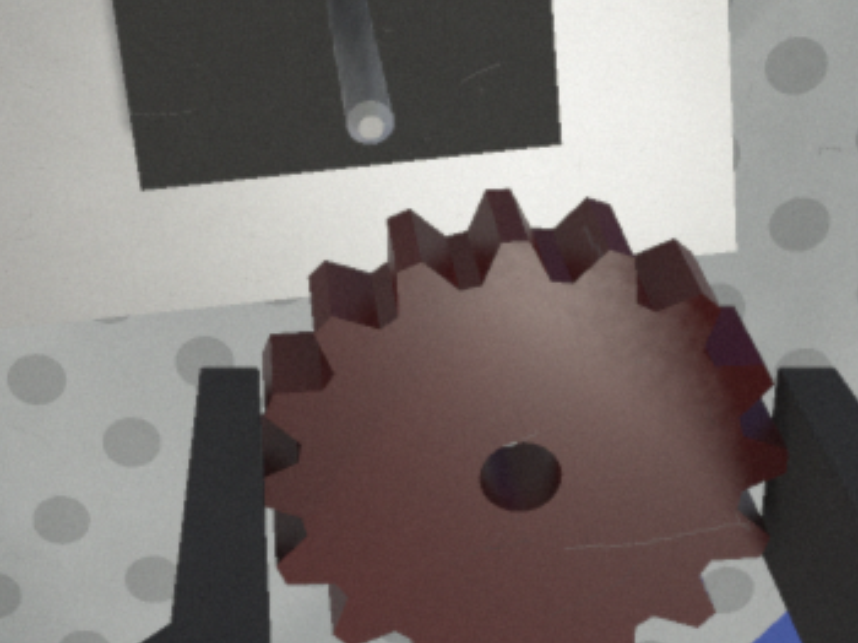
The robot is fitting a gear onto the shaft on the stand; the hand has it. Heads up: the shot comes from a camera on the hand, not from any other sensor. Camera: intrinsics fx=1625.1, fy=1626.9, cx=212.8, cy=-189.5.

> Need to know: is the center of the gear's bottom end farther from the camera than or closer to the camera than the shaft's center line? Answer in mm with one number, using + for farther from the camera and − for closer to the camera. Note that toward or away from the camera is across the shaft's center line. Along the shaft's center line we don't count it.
-5
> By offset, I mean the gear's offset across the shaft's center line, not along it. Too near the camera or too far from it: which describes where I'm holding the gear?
Too near the camera.
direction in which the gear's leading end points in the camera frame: [0.00, -0.28, 0.96]
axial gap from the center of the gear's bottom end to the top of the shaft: 72 mm
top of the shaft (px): [371, 127]
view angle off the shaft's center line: 28 degrees
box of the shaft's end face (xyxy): [358, 116, 384, 139]
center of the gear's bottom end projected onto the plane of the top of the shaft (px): [415, 87]
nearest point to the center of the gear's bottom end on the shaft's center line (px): [439, 467]
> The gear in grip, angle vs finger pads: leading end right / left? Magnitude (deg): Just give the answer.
0 degrees
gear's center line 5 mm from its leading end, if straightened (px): [512, 446]
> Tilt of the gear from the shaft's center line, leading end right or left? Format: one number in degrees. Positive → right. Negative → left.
0
